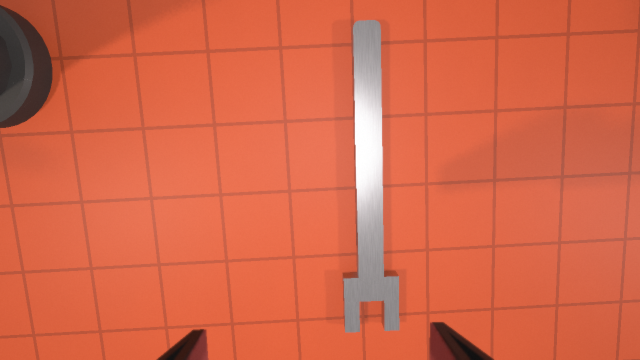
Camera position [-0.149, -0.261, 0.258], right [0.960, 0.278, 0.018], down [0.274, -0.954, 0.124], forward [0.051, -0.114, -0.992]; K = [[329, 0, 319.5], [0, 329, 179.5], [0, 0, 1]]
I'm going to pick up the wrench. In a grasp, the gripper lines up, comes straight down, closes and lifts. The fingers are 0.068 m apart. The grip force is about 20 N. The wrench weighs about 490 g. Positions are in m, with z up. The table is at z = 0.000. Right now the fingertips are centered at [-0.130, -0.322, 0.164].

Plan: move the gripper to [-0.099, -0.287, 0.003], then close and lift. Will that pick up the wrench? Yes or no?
Yes

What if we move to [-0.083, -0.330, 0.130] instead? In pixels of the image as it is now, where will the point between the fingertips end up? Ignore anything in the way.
[420, 344]

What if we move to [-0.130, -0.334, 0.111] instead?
[310, 301]
